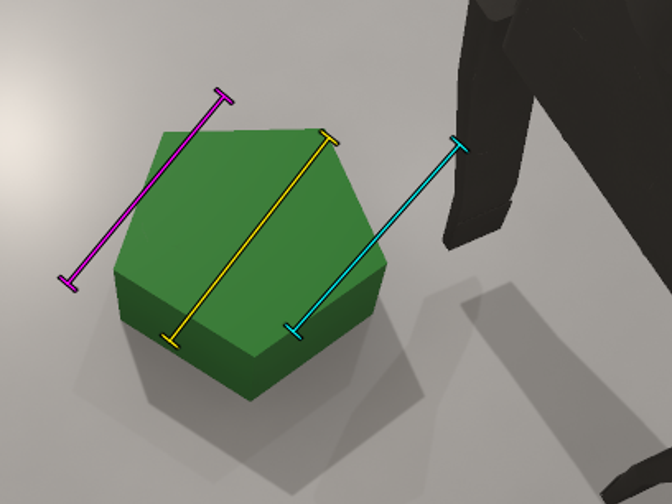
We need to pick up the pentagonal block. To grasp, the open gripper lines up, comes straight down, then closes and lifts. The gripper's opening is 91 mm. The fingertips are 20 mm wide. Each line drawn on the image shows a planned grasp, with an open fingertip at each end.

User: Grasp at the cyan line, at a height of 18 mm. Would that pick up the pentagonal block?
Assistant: No.
